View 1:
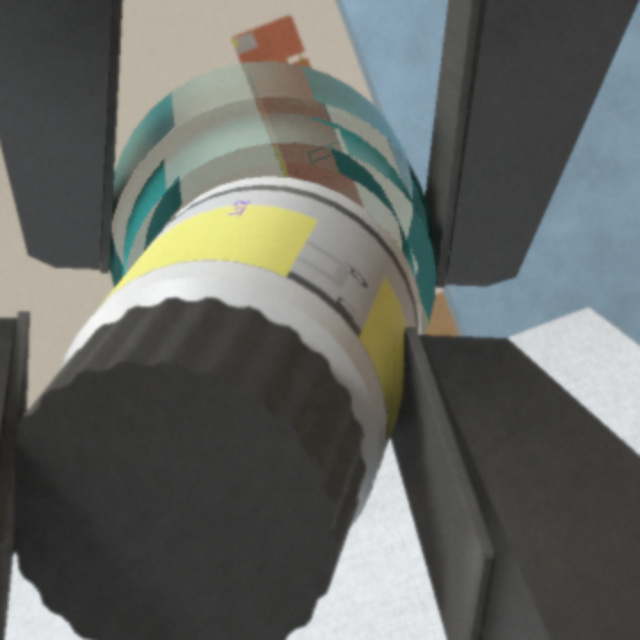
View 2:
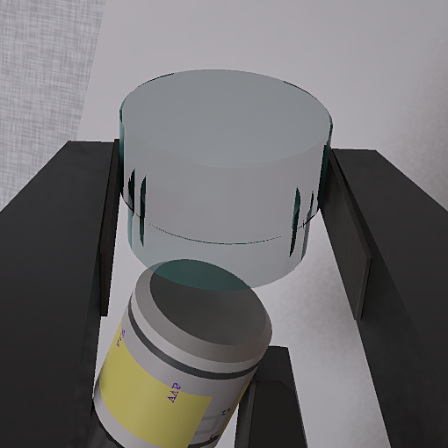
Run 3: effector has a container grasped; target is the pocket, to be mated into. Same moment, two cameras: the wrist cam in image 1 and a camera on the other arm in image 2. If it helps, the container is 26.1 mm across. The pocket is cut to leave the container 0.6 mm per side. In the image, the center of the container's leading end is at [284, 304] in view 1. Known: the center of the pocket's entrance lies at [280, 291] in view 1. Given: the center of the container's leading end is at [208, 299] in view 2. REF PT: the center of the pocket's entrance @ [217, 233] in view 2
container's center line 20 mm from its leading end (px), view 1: [234, 395]
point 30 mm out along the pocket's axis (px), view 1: [313, 435]
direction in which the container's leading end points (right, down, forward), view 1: [0.23, -0.35, 0.91]
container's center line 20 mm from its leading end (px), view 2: [171, 379]
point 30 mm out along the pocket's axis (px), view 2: [208, 361]
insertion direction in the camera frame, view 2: [0.06, -0.88, -0.47]
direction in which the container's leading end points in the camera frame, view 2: [0.35, -0.84, -0.42]
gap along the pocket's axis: 12 mm
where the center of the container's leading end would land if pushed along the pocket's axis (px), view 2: [212, 245]
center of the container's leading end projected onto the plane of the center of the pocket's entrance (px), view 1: [273, 256]
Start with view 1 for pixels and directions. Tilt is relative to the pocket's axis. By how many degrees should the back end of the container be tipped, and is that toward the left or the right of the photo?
16°, toward the right.
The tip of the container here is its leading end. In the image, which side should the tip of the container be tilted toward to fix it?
Left
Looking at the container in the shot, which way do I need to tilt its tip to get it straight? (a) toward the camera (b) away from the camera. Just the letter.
a
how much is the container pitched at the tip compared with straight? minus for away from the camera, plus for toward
-5°
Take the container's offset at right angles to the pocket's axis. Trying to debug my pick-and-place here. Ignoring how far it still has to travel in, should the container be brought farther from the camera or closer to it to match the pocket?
Farther
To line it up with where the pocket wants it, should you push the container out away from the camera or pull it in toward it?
Push out
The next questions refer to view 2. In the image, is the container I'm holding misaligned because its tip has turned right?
Yes
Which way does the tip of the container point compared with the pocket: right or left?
Right
